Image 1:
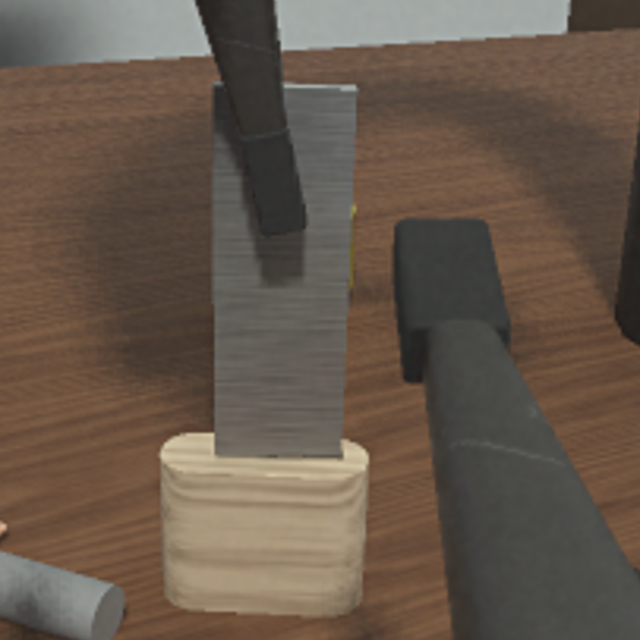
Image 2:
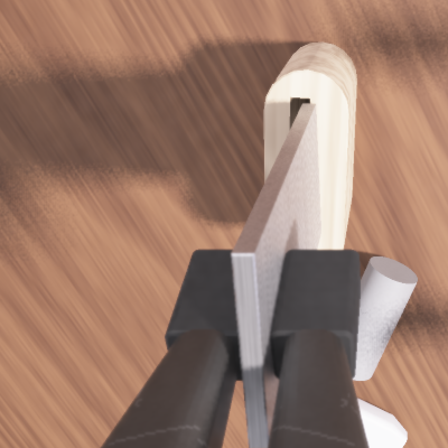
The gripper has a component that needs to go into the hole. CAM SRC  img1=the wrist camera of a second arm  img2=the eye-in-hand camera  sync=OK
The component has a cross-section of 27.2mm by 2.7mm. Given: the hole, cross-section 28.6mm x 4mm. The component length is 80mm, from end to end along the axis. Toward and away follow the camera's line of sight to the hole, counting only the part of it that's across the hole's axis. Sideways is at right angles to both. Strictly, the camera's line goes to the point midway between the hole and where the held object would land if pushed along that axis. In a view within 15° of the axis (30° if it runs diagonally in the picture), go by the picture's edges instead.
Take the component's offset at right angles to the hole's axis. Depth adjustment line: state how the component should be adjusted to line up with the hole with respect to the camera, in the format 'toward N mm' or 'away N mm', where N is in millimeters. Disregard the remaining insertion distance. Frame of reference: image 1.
away 2.9 mm

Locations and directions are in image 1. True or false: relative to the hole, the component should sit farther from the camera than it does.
True

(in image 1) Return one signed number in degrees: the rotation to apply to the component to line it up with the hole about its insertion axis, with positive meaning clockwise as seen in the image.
4

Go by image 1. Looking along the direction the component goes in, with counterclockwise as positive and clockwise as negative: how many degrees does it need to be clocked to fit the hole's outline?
-4°

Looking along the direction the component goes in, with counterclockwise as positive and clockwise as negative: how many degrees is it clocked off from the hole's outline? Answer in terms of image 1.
4°
